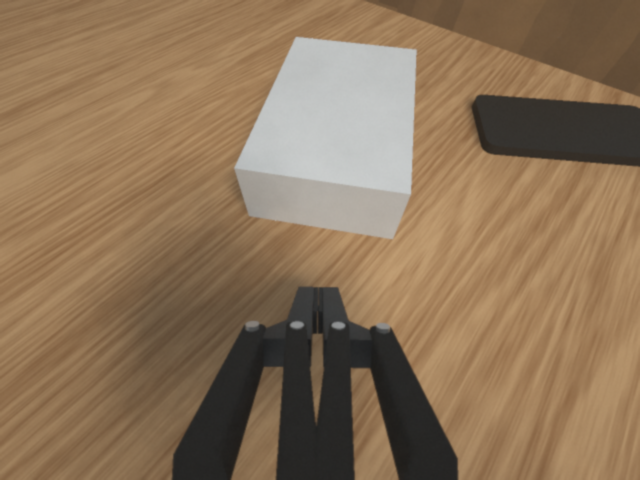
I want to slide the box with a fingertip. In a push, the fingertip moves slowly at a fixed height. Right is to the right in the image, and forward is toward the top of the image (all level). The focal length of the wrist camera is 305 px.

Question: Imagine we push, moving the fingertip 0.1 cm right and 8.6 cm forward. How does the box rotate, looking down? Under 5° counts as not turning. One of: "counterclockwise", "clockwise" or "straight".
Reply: straight
